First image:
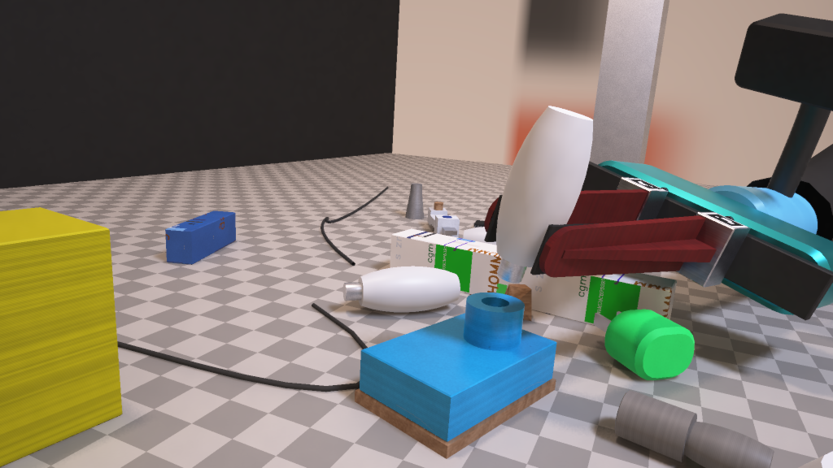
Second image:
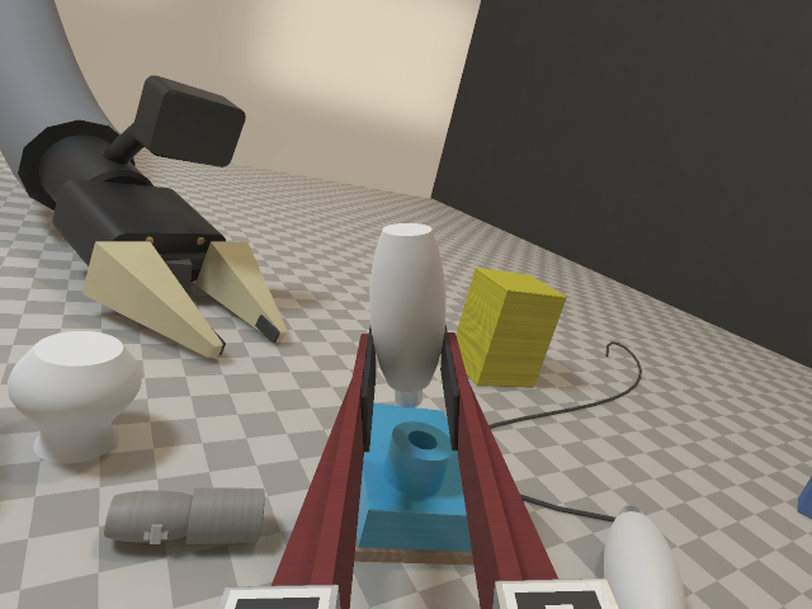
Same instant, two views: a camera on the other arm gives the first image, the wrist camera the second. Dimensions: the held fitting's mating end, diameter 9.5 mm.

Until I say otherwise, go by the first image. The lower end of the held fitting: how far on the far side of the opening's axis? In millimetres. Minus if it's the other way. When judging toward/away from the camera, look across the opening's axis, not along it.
-7.6
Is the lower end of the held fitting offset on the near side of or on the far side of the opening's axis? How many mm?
7.6 mm to the near side
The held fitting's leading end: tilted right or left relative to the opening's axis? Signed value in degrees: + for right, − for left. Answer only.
-13.2
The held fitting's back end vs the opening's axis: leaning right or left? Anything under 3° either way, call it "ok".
right
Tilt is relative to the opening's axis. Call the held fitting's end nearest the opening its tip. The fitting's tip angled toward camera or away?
away
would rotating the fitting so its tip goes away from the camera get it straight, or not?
no
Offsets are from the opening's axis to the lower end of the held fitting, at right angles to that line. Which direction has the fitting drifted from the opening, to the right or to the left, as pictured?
It has drifted to the right.
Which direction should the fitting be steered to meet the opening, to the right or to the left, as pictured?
It should be steered to the left.
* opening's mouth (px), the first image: (495, 301)
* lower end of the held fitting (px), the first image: (509, 276)
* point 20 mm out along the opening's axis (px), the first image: (500, 252)
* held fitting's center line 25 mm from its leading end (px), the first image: (532, 215)
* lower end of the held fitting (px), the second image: (408, 400)
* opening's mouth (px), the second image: (422, 440)
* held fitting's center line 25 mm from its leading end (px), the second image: (408, 337)
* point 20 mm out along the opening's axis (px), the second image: (437, 391)
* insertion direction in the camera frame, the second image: [-0.24, 0.92, 0.31]
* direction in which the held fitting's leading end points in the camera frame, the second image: [0.01, 0.92, 0.38]
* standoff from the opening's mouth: 12.9 mm
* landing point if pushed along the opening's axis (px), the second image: (400, 431)
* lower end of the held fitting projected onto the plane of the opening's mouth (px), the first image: (505, 309)
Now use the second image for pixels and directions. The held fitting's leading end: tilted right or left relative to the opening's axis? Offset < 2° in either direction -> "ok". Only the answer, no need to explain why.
right
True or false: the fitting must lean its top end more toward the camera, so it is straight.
False
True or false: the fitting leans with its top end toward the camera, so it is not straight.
True
